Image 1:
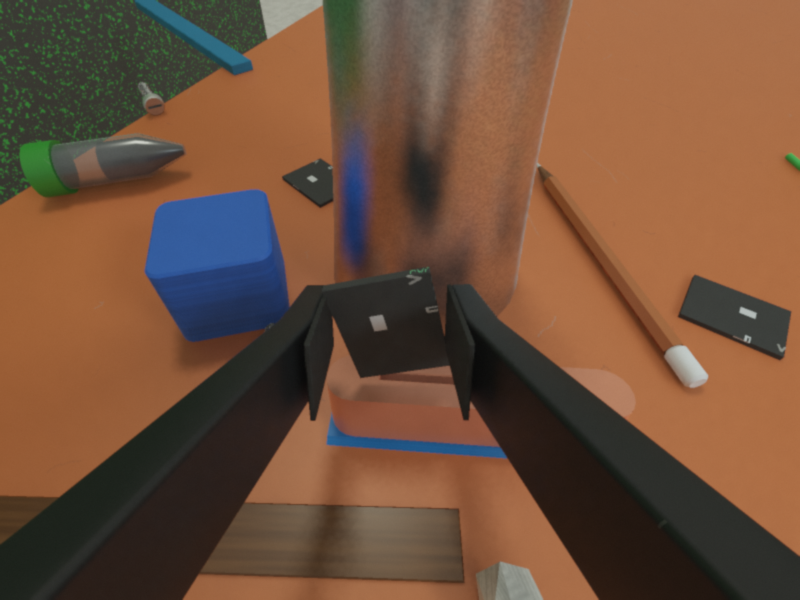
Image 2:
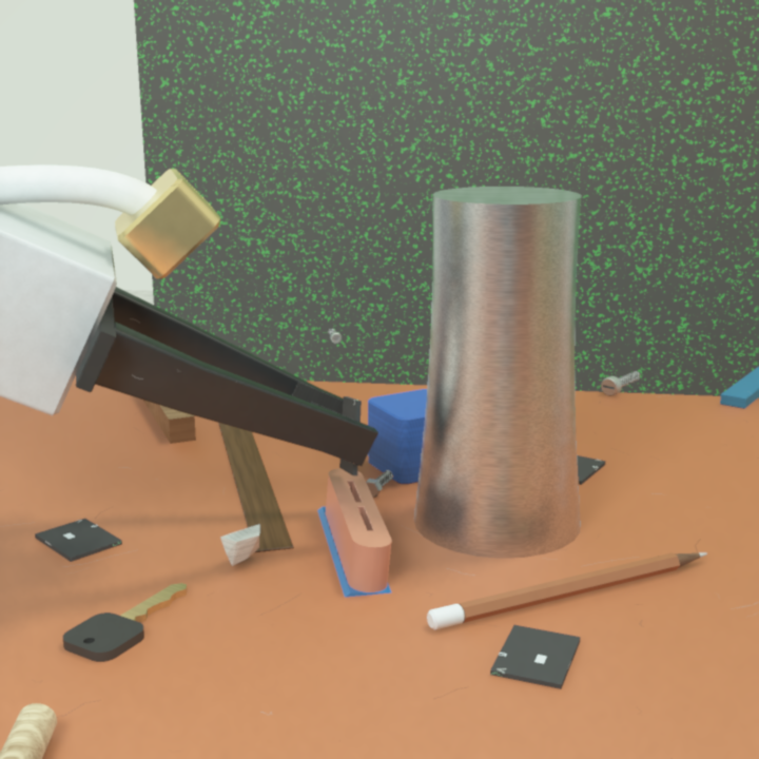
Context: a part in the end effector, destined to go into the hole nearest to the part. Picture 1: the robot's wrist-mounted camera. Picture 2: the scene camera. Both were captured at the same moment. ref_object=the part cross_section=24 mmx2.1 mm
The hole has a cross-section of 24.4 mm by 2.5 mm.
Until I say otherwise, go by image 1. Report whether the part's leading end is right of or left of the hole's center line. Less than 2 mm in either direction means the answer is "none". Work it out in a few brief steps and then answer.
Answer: Leading end at [404, 369], hole at [423, 378]
Gap along the axis ≈ 6.6 mm
Pushed straight in, it lands at [403, 384]
Its miss has a component of 19.4 px left
Scale that way ≈ 3.63 px/mm
Offset = 19.4 / 3.63 = 5.3 mm
Final answer: Left
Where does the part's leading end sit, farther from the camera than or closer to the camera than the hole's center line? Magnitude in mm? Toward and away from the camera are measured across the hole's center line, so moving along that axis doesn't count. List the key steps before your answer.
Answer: Image 1: leading end at [404, 369], hole at [423, 378]
Image 2: leading end at [348, 472], hole at [354, 491]
Let g be the gap along the axis, d the offset away from image 1's camera, and s the offset to the right in image 1
s ≈ -5.3 mm
In image 1 it looks 1.7 mm out along the axis: 0.59 g + 0.81 d + 0.03 s = 1.7
In image 2 it looks 8.0 mm out along the axis: 0.93 g + 0.06 d - 0.37 s = 8.0
Solving: g = 6.7 mm, d = -2.6 mm
Final answer: Closer, 2.6 mm
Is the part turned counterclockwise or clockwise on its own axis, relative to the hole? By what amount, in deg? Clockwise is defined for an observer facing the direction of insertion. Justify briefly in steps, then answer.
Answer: Across its leading end, its midline runs from [360, 375] to [449, 362]
Matched to the hole, that would run from [360, 372] to [450, 365]
So it's rolled about 4° counterclockwise
Final answer: Counterclockwise, 4 deg
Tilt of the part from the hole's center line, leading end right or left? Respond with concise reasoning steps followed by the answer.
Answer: Leading end at [404, 369]
30 mm back along its center line: [376, 285]
If it were straight, that would be at [407, 285]
The difference has a component of 31.0 px left
At about 4.58 px/mm, that's 31.0 / 4.58 = 6.8 mm
Its rear end leans asin(6.8 / 30) = 13° that way, so its leading end points right
Final answer: Right
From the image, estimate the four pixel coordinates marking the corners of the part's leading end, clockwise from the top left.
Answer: [360, 372], [449, 359], [450, 366], [360, 378]
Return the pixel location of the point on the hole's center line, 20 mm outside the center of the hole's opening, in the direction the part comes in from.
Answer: [428, 329]
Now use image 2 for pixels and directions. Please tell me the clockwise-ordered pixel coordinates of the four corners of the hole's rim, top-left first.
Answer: [347, 480], [352, 480], [362, 502], [356, 502]
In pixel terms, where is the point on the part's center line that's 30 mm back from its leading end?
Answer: [351, 403]
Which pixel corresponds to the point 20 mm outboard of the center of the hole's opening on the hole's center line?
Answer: [358, 447]
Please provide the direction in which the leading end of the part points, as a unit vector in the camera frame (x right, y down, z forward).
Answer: [-0.05, 1.00, 0.05]
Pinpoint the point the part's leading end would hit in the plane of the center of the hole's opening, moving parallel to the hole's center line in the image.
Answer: [347, 486]
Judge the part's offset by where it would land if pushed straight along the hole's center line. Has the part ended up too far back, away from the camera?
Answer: Yes
